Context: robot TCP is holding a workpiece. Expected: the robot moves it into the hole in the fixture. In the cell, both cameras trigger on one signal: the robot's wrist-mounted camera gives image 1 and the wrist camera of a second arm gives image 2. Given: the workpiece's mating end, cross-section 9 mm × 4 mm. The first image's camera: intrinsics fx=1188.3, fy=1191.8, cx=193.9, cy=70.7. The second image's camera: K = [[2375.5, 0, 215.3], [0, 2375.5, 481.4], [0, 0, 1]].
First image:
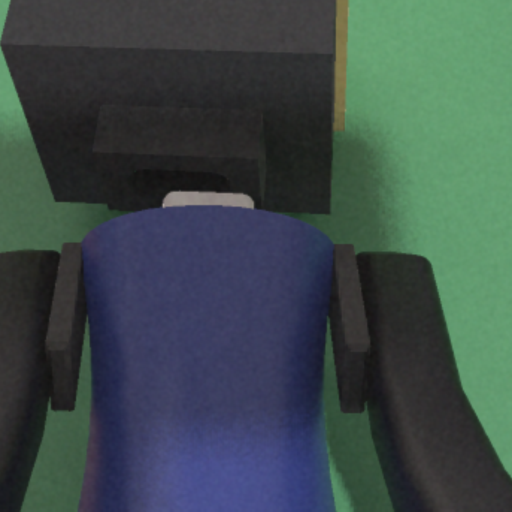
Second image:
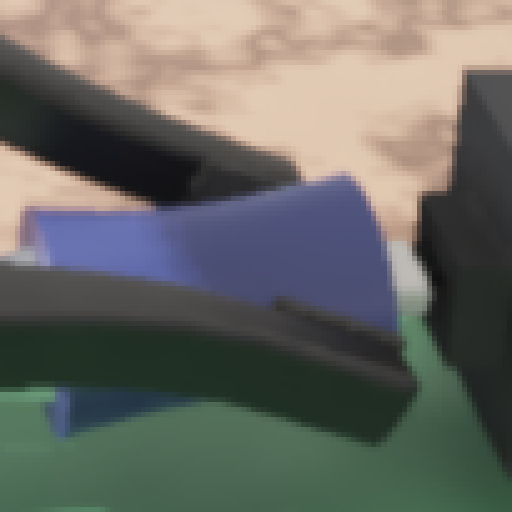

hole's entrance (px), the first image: [179, 185]
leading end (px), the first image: [208, 201]
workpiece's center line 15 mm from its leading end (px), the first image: [207, 346]
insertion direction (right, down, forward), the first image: [0.10, -0.80, 0.59]
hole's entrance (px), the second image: [432, 278]
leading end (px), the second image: [414, 277]
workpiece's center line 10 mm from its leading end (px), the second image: [318, 288]
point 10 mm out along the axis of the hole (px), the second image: [336, 281]
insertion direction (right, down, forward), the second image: [0.98, -0.04, 0.17]
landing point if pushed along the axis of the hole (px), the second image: [442, 276]
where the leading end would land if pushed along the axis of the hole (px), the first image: [210, 176]
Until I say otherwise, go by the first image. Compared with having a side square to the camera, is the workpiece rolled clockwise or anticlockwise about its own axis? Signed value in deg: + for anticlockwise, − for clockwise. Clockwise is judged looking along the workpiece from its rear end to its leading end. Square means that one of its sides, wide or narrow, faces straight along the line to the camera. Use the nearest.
-5
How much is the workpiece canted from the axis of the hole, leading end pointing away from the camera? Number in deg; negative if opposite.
-2
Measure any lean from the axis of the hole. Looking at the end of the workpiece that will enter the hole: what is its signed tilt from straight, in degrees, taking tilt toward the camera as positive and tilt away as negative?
2°
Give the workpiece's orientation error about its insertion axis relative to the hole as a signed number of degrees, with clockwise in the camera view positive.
9°
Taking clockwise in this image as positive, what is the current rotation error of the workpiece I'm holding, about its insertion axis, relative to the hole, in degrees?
+9°
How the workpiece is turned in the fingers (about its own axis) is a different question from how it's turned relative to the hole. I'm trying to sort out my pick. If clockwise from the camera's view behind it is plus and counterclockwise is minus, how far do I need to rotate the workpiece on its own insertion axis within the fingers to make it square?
-5°
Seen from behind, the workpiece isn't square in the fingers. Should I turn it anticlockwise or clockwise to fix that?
anticlockwise
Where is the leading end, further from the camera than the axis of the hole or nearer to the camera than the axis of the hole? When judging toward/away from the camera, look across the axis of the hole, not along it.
nearer
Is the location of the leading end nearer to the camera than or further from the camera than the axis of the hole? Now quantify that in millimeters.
2.6 mm nearer
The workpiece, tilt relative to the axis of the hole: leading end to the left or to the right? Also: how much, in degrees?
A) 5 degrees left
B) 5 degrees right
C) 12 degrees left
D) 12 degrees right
A
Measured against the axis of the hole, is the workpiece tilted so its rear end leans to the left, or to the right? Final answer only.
right
